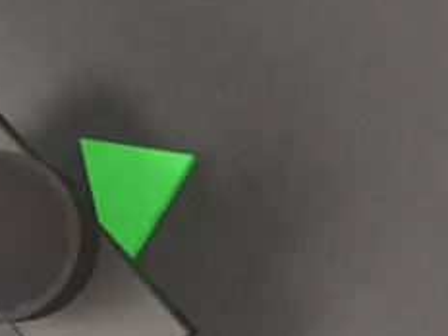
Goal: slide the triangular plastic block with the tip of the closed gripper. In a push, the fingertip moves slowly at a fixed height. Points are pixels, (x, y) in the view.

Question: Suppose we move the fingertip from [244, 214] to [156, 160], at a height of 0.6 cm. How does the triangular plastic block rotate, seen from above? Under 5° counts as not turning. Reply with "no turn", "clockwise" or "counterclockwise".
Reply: counterclockwise
